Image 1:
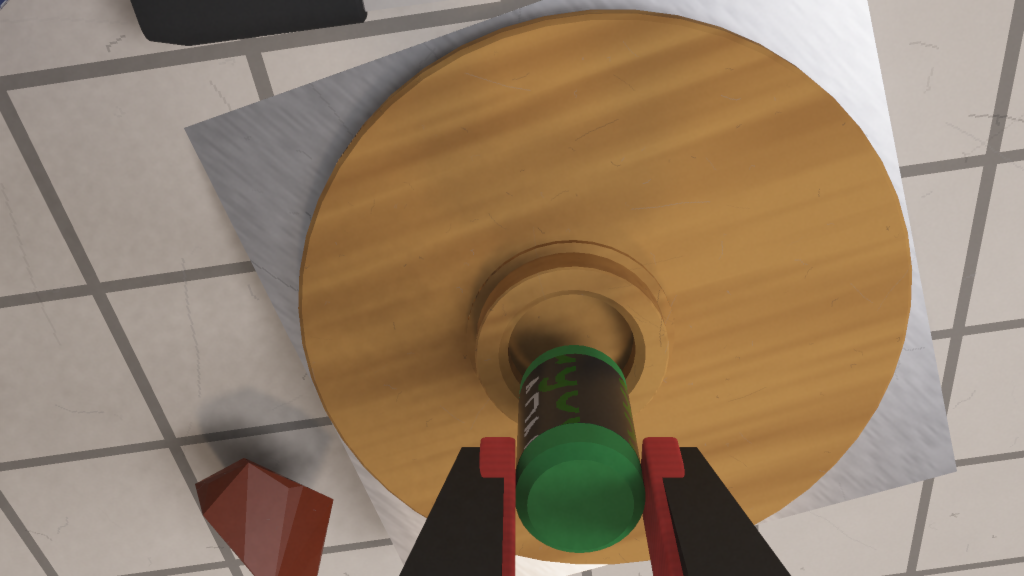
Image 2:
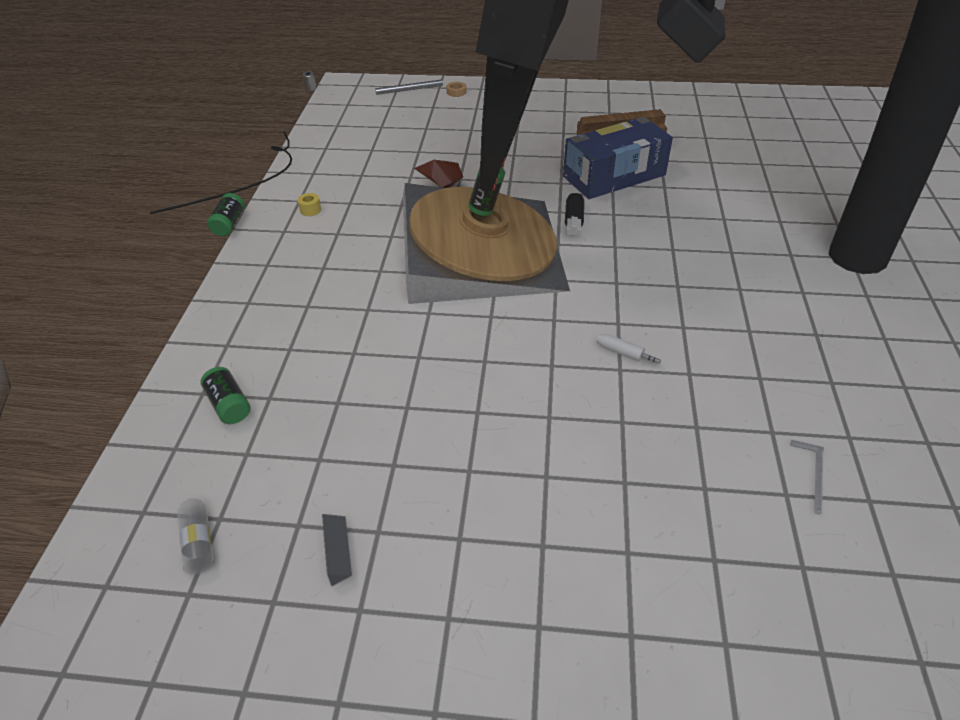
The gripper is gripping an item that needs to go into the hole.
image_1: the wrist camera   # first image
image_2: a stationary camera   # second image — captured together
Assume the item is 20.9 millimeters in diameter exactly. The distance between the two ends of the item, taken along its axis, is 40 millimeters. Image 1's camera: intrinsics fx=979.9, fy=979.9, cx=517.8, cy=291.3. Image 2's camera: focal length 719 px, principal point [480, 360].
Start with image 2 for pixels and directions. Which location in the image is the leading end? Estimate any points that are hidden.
[479, 210]
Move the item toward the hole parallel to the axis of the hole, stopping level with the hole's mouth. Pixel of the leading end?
[479, 212]
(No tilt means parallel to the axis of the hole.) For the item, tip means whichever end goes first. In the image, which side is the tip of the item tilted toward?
Left
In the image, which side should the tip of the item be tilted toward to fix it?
Right
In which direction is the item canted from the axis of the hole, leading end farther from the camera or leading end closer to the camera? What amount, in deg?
closer, 1°
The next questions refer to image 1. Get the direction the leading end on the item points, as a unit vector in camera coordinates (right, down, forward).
[0.02, -0.37, 0.93]
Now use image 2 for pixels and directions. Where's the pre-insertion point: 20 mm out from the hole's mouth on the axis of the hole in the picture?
[491, 193]
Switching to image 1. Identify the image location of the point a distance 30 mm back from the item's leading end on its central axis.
[578, 471]
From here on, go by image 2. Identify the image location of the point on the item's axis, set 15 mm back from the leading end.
[484, 194]
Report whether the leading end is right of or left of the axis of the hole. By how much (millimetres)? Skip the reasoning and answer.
left, 6.1 mm
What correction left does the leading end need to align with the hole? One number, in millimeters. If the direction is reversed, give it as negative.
-6.1
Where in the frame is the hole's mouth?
[486, 214]
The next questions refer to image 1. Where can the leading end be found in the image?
[572, 389]
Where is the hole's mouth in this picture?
[572, 356]
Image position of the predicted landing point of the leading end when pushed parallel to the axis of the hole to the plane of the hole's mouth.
[572, 383]
